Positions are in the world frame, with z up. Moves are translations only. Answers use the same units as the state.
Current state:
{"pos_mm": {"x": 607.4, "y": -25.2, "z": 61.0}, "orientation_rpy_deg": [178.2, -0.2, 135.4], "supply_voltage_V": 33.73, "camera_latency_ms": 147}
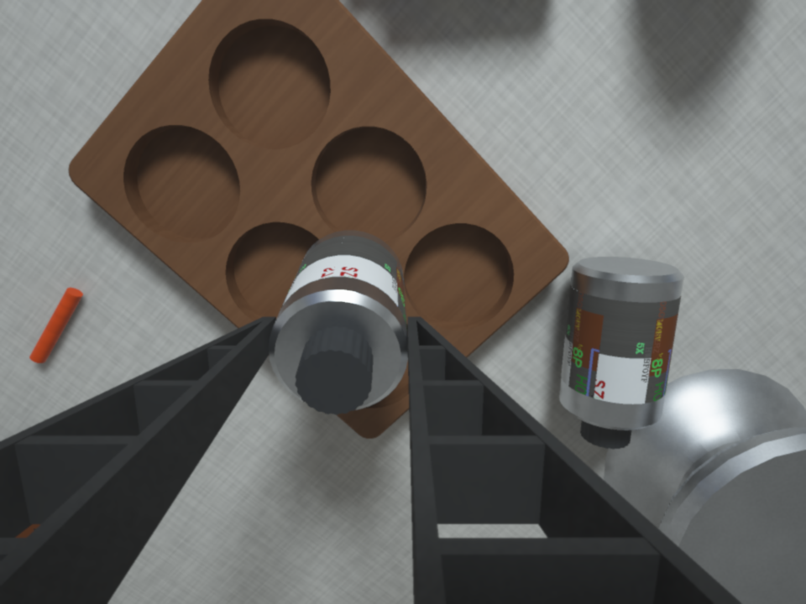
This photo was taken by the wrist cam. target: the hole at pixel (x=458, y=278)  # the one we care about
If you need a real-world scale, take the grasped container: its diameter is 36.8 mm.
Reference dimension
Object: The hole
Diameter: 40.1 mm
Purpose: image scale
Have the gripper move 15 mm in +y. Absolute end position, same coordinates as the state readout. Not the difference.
{"x": 607.4, "y": -10.2, "z": 61.0}
